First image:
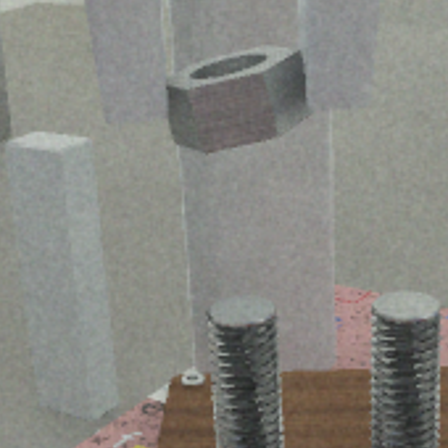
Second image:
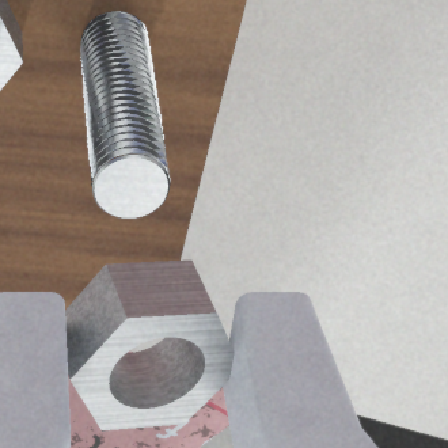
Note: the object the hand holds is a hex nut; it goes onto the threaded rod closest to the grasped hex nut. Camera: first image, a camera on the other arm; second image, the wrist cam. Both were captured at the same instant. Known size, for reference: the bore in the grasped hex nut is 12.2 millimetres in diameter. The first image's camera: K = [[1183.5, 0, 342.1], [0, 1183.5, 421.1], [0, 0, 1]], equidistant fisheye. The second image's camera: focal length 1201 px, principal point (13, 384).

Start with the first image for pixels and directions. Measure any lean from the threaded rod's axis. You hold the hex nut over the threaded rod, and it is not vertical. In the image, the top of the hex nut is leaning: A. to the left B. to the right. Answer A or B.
A
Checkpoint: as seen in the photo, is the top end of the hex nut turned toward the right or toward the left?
left
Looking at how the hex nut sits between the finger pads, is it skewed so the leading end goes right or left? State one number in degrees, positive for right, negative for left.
+11
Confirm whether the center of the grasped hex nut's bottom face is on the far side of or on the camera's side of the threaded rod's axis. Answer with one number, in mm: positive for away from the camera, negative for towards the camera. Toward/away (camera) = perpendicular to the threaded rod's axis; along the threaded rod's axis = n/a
-2
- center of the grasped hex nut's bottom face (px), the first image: (244, 128)
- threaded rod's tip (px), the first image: (241, 308)
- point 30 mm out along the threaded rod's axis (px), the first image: (232, 132)
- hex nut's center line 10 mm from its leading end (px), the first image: (228, 67)
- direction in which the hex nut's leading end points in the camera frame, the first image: [0.21, 0.85, 0.49]
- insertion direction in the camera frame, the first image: [0.01, 0.87, 0.49]
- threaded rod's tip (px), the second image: (131, 188)
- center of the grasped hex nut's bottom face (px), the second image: (135, 318)
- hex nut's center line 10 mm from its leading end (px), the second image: (156, 372)
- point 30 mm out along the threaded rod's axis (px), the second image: (147, 324)
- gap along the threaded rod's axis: 31 mm
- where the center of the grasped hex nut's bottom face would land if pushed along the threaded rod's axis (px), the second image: (120, 177)
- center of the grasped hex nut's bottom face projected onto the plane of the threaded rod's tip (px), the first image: (253, 312)
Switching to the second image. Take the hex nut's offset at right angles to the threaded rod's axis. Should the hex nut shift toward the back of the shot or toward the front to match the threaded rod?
Toward the back
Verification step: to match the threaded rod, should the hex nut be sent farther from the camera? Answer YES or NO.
YES
